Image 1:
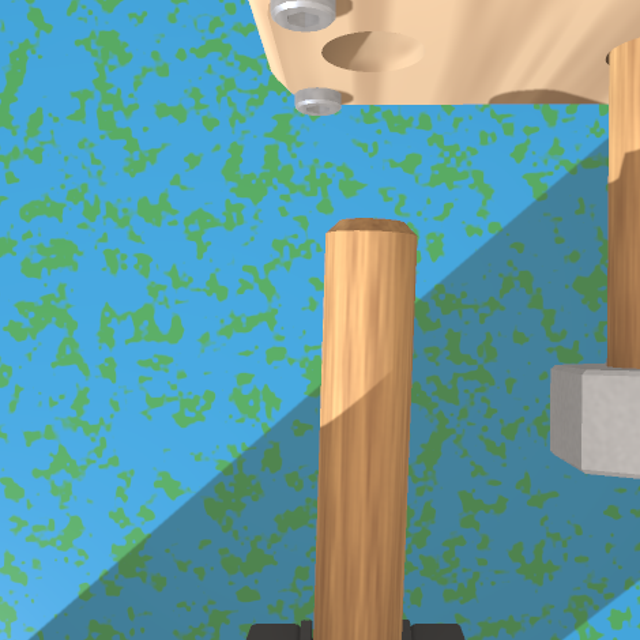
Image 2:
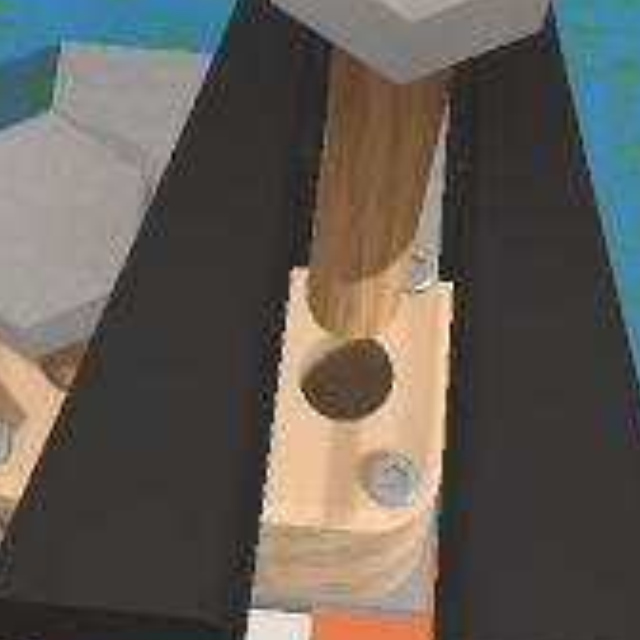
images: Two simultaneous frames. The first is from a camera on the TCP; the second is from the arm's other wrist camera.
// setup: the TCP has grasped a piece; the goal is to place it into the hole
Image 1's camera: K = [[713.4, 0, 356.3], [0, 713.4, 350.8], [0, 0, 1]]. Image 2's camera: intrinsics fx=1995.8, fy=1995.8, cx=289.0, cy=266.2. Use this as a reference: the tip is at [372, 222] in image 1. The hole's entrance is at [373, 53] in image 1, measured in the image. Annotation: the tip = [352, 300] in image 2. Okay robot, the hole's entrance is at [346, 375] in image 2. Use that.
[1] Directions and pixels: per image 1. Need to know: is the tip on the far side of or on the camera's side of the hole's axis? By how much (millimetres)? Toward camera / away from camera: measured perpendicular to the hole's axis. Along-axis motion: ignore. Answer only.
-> 3.4 mm to the far side
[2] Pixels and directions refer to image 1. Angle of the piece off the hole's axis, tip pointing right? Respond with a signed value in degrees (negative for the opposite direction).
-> 2
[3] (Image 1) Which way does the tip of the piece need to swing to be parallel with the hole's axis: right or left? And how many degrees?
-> 2° left
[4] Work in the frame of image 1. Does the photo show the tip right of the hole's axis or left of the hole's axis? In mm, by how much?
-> 0.2 mm left
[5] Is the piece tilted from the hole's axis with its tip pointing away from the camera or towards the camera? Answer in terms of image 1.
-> towards
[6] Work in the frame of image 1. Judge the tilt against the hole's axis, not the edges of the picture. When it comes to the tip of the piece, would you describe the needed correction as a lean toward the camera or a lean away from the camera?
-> Away
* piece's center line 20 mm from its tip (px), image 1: [365, 401]
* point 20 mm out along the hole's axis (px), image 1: [373, 243]
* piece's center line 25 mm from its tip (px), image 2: [368, 207]
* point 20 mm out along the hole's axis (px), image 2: [349, 321]
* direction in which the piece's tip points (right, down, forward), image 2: [-0.03, 0.37, 0.93]
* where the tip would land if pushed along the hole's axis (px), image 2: [349, 347]
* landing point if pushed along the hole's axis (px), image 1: [371, 65]
